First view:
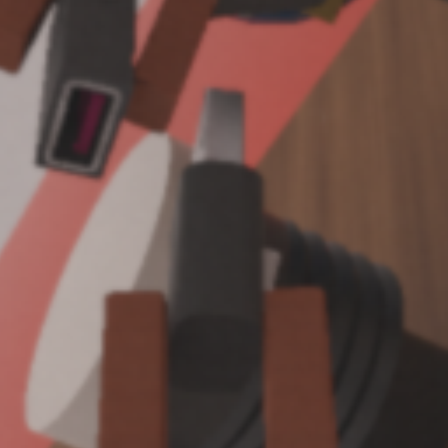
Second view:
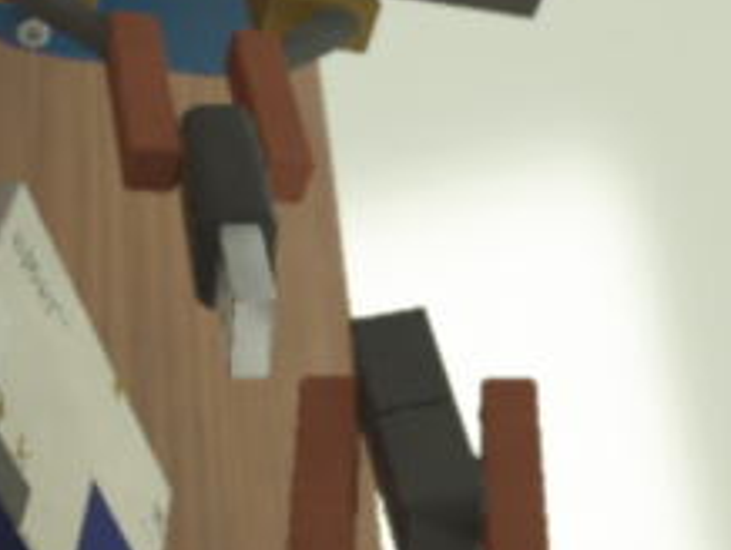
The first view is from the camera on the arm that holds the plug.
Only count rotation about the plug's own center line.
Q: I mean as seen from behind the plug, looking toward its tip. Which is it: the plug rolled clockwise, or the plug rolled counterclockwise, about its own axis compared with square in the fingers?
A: clockwise

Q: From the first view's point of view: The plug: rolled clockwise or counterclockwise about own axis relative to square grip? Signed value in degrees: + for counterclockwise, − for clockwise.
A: -8

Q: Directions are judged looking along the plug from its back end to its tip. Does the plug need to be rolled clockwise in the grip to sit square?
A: no
